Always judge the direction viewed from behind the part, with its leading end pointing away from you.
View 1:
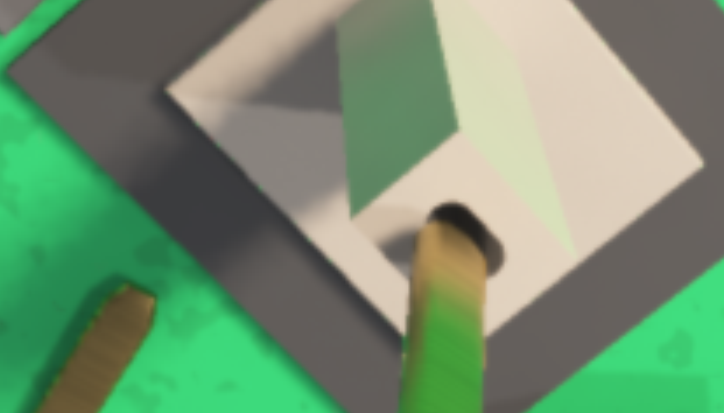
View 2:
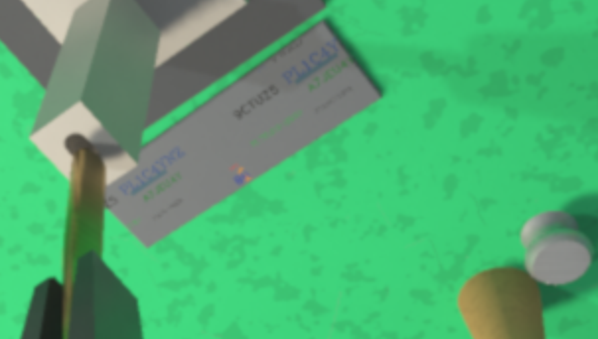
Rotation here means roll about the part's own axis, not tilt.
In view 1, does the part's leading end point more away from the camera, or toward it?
away
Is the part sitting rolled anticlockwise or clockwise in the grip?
anticlockwise
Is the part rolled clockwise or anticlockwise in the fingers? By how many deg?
anticlockwise, 16 deg
